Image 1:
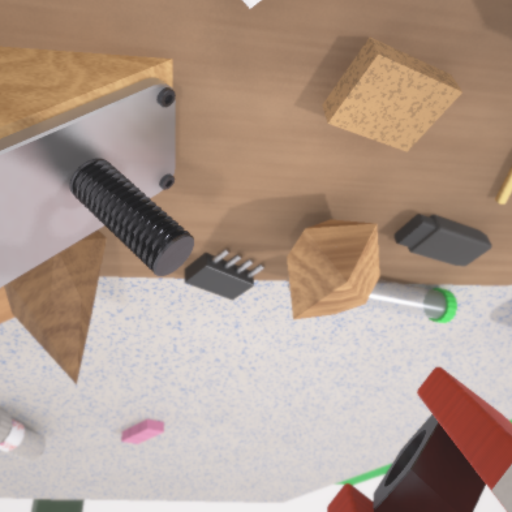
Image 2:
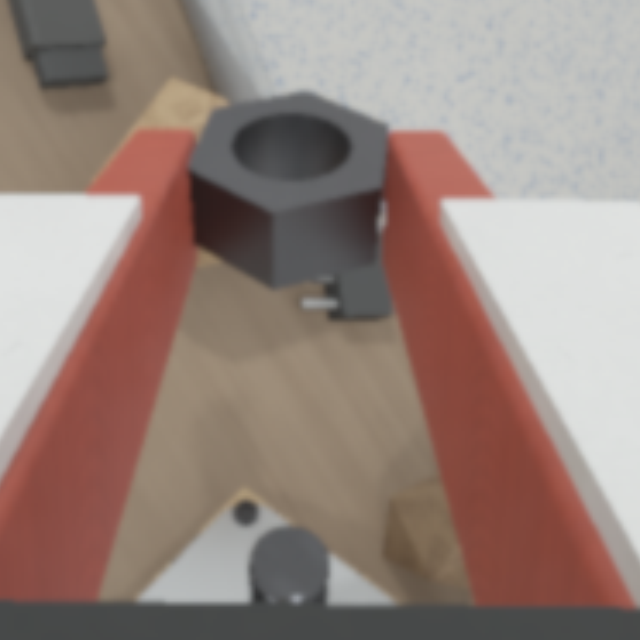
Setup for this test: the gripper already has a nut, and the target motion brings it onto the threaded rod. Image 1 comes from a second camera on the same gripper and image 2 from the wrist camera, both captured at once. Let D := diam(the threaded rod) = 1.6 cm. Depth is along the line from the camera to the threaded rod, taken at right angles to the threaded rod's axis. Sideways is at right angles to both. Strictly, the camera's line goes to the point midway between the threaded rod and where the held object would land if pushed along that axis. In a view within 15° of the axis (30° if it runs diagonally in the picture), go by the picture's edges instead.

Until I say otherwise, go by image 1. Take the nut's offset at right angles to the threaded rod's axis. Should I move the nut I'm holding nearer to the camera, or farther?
I should move it nearer.

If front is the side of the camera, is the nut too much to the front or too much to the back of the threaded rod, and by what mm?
Too much to the back, 6.2 mm.
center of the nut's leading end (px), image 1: [405, 457]
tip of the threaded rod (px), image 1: [175, 256]
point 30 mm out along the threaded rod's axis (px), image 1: [249, 325]
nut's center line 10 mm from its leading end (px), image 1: [441, 491]
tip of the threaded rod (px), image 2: [289, 560]
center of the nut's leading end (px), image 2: [290, 222]
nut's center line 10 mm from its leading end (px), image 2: [291, 166]
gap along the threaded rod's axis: 78.5 mm
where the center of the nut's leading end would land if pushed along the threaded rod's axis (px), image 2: [287, 529]
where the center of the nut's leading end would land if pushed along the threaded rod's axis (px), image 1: [186, 257]
